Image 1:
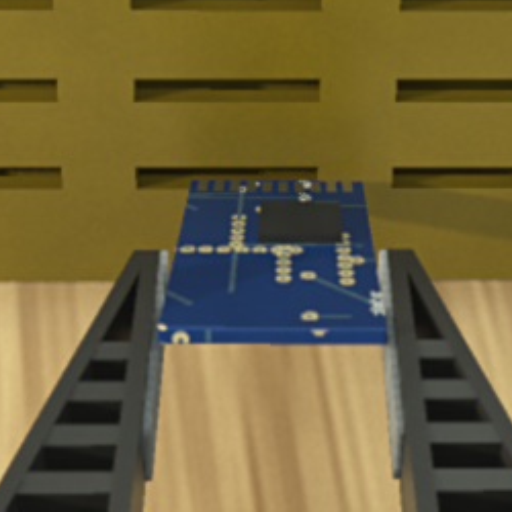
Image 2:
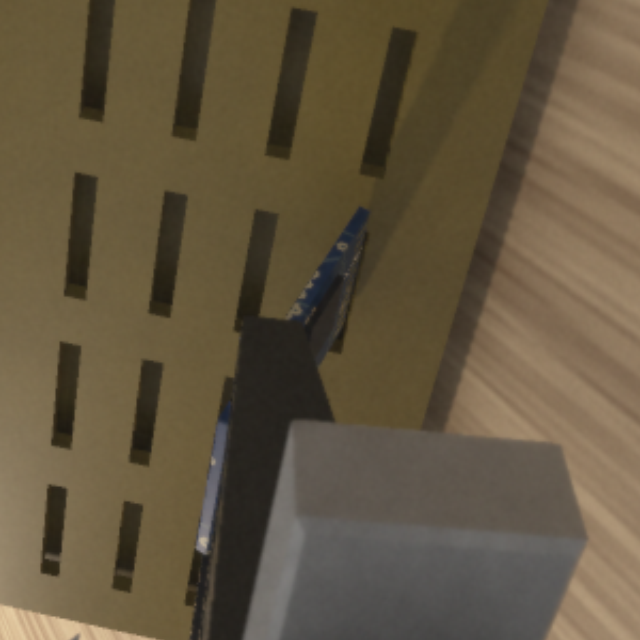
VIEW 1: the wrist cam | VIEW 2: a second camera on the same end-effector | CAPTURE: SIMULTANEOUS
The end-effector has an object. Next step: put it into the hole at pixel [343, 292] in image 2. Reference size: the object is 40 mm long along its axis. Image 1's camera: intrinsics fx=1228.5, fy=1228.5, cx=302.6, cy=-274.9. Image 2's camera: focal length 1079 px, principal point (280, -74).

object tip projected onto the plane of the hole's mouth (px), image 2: (352, 259)
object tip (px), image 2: (351, 267)
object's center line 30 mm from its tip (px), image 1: (273, 290)
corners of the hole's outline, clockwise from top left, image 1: (135, 166), (319, 166), (318, 188), (135, 189)
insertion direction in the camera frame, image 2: [0.12, -0.41, 0.90]
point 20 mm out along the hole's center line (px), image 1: (221, 294)
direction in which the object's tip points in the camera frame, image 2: [0.43, -0.35, 0.83]
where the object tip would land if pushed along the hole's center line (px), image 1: (276, 178)
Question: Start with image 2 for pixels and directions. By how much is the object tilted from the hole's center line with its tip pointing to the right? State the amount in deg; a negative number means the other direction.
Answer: 19
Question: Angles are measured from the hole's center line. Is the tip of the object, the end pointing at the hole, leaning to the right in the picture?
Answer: Yes
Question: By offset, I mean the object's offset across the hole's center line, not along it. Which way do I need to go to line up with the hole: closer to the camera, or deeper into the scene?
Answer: Deeper into the scene.
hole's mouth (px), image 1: (227, 177)
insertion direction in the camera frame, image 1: [-0.02, -0.30, 0.95]
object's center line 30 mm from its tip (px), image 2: (253, 424)
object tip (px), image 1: (276, 186)
